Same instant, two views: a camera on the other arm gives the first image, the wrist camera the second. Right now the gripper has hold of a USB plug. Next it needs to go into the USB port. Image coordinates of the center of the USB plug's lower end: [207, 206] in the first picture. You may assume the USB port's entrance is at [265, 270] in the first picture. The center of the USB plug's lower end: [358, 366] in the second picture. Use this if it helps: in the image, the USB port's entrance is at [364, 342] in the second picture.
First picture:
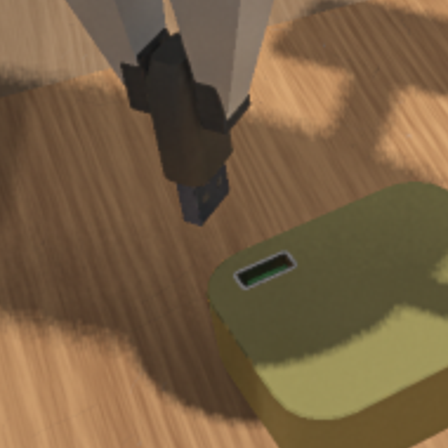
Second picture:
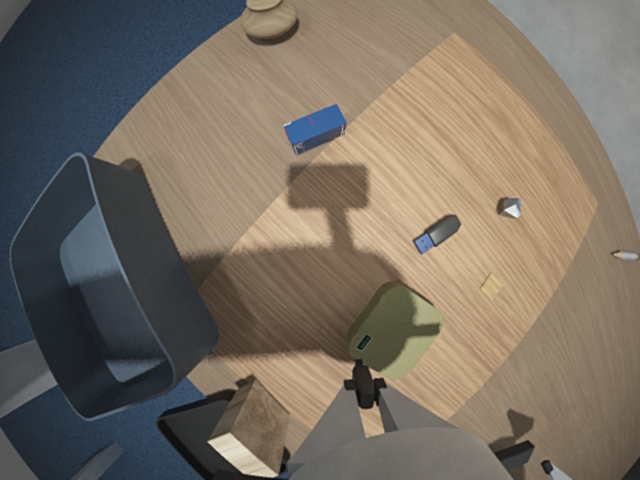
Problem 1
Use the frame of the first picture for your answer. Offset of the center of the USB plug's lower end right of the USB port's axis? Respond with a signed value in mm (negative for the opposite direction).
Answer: -9.7

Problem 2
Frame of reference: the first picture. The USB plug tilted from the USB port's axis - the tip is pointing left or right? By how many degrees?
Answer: left, 1°

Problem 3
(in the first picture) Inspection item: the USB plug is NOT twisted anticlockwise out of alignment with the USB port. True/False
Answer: False

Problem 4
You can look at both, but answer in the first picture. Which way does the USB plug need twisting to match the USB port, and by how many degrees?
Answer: Clockwise, 34°

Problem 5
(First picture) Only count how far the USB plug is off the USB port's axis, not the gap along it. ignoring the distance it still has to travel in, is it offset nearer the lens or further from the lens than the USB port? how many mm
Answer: nearer the lens, 1.8 mm
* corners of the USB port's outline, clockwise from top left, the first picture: [235, 274], [284, 252], [295, 265], [245, 288]
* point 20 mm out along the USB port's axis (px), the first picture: [254, 205]
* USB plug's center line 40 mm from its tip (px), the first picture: [177, 51]
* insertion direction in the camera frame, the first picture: [0.03, 0.72, 0.70]
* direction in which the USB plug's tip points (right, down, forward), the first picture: [0.02, 0.72, 0.69]
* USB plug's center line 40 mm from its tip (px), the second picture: [366, 400]
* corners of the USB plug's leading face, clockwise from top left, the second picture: [354, 358], [361, 358], [361, 374], [354, 374]
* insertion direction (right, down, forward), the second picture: [0.00, 0.00, 1.00]
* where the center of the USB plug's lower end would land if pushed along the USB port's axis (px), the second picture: [354, 351]
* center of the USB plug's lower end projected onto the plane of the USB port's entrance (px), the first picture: [223, 283]

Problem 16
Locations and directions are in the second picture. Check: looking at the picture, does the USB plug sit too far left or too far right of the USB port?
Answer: Too far left

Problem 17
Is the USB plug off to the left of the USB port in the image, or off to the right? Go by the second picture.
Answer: It's off to the left.
